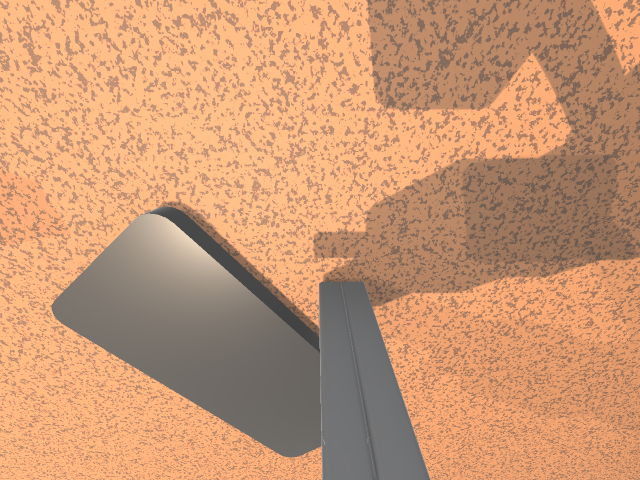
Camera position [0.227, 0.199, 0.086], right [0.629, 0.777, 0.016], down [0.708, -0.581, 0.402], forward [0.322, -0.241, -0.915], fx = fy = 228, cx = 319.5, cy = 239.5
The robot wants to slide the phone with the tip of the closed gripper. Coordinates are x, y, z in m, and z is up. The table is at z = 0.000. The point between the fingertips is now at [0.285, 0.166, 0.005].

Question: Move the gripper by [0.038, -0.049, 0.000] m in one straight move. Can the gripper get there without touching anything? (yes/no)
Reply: no

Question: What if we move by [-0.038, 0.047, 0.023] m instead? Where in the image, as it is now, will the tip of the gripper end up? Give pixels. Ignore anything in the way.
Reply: [409, 171]

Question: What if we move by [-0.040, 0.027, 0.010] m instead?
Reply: [336, 202]

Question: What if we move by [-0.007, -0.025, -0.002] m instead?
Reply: [287, 318]
